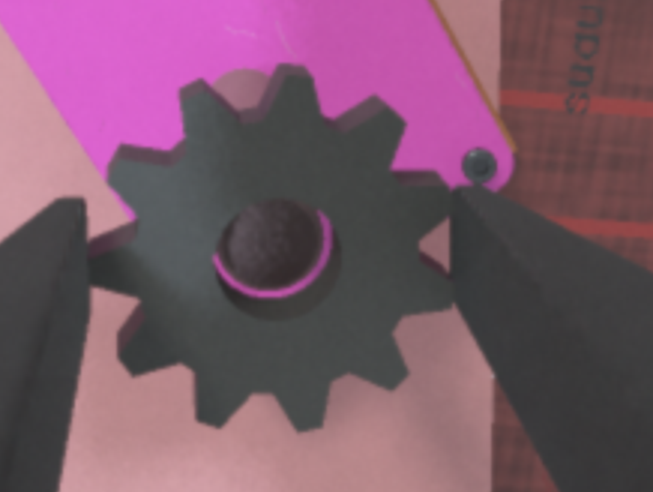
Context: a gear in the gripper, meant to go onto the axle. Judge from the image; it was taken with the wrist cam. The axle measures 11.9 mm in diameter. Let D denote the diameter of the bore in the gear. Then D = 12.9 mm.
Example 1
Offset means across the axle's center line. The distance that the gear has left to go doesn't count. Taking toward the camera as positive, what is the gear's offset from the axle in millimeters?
2 mm
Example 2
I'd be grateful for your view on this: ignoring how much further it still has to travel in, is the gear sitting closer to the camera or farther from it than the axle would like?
closer
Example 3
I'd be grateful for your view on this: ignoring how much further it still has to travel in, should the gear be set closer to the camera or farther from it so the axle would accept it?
farther
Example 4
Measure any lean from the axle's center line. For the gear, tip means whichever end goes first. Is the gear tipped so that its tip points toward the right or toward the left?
Its tip points toward the left.
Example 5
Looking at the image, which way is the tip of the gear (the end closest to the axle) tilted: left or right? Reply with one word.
left
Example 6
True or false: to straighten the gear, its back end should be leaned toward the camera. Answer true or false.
false
